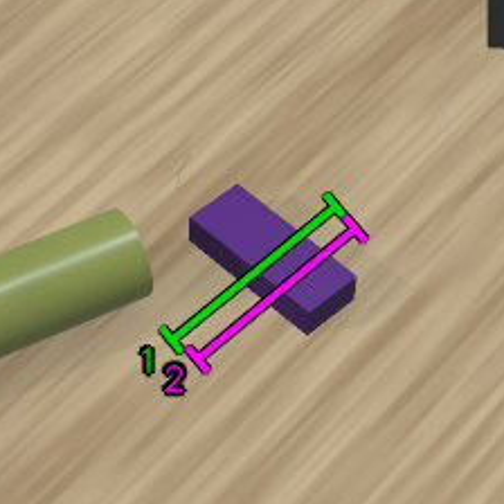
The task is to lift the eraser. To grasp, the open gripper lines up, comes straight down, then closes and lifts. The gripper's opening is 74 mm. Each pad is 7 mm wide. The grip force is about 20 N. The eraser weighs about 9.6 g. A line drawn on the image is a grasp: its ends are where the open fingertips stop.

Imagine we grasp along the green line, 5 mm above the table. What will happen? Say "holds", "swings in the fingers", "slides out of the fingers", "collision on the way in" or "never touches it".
holds
